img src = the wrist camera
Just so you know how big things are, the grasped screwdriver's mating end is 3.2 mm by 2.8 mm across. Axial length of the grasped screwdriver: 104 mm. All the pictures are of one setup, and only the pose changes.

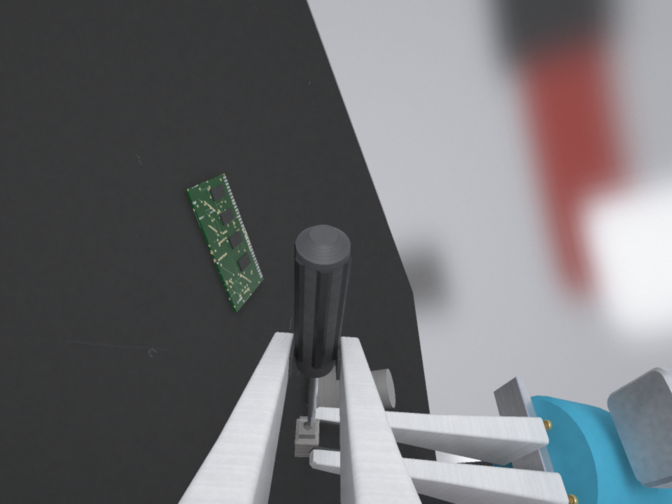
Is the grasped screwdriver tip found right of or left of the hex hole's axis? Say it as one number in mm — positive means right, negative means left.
1.2

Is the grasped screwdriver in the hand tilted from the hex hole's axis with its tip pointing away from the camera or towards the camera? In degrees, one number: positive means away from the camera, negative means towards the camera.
0
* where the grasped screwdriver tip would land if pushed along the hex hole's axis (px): [310, 430]

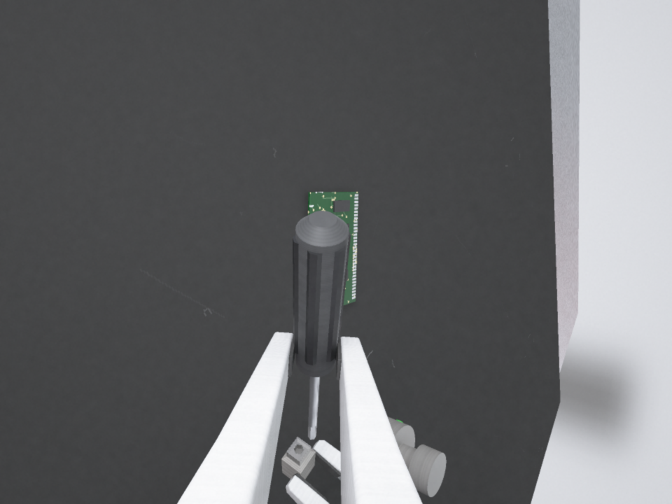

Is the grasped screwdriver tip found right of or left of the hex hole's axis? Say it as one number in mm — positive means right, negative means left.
5.0

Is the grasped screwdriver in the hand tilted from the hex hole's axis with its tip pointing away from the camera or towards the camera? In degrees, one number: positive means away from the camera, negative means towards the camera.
-3
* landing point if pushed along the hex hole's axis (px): [311, 447]

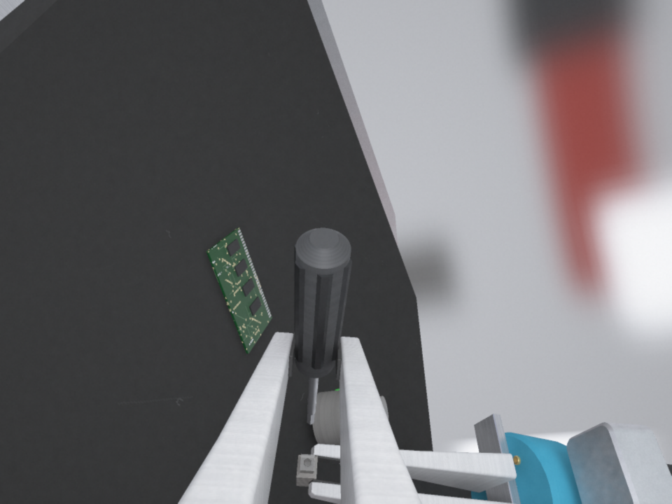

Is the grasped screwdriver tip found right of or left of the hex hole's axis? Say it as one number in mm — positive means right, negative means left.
0.0

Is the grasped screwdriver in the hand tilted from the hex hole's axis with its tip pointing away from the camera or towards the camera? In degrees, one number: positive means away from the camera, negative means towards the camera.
0
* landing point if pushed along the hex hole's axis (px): [307, 462]
